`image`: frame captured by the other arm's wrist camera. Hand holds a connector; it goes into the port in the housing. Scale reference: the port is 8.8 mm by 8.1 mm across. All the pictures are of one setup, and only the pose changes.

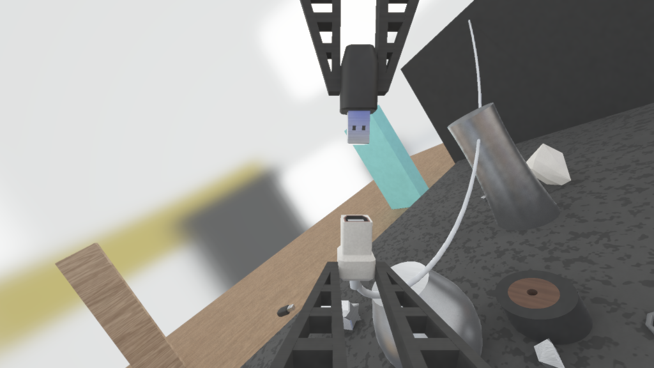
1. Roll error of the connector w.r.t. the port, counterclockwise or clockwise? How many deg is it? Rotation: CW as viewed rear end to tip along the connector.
0°

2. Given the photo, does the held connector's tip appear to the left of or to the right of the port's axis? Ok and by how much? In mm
0.0 mm

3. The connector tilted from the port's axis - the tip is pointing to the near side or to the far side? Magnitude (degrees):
0°

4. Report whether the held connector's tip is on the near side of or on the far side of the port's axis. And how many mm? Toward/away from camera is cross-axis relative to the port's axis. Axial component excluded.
0.0 mm
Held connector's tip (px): [357, 144]
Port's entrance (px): [355, 218]

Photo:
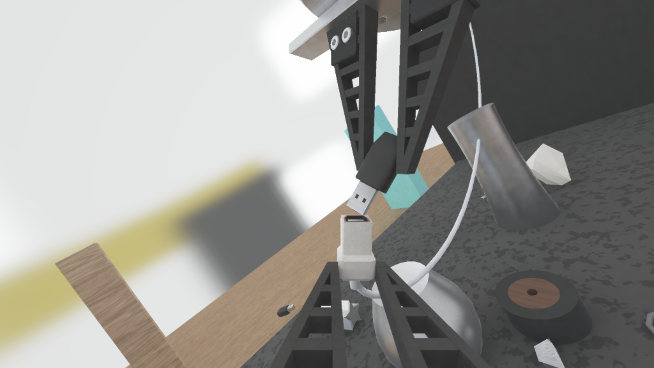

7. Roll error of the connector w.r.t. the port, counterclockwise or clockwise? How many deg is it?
Clockwise, 29°

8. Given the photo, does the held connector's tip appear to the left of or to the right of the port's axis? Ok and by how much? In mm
Right, 0.2 mm

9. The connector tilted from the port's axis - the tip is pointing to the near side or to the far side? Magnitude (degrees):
Near side, 6°

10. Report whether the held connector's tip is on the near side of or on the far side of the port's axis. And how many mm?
Far side, 4.6 mm
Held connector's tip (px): [356, 210]
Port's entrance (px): [355, 218]

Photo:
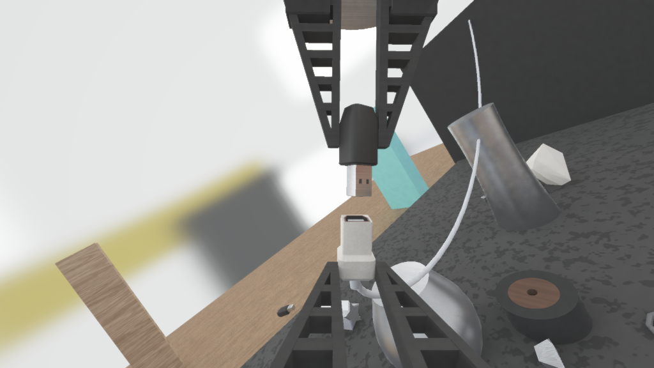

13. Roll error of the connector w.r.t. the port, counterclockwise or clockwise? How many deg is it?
Counterclockwise, 31°

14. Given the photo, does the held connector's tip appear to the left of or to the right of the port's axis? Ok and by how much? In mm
Right, 0.5 mm

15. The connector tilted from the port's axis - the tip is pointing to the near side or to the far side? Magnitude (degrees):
Near side, 7°

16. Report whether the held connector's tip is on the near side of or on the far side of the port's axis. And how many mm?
Near side, 2.0 mm
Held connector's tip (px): [357, 196]
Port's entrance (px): [355, 218]
